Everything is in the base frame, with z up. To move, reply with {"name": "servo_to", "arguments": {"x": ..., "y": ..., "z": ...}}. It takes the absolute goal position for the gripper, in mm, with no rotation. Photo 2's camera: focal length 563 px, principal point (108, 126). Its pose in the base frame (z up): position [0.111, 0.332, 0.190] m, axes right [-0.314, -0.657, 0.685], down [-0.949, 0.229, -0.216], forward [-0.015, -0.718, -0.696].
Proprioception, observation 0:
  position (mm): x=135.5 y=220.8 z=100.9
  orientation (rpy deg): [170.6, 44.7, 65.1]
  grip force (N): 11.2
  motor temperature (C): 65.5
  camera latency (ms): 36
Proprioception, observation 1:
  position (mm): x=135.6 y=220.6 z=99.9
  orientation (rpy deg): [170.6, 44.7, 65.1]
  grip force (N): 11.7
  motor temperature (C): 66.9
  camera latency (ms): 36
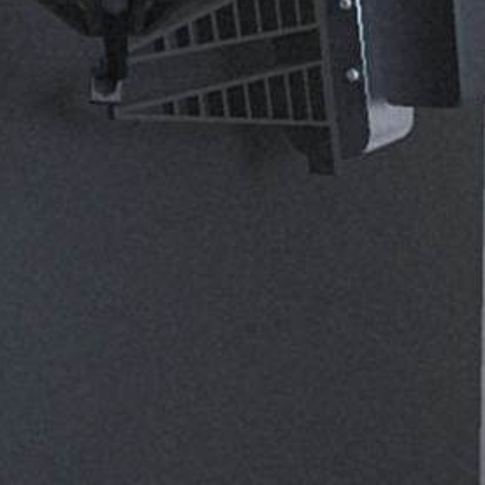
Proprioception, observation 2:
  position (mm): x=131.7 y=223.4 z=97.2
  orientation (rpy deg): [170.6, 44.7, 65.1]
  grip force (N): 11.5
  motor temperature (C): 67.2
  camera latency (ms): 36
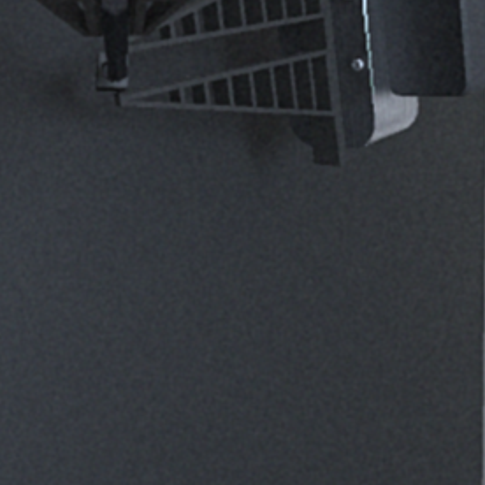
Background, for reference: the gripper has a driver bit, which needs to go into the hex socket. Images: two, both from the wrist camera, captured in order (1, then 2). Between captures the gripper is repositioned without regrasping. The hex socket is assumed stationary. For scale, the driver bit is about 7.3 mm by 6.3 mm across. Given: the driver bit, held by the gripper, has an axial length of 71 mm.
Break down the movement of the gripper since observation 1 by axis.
x=-3.9 y=2.8 z=-2.7
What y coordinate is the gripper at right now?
223.4
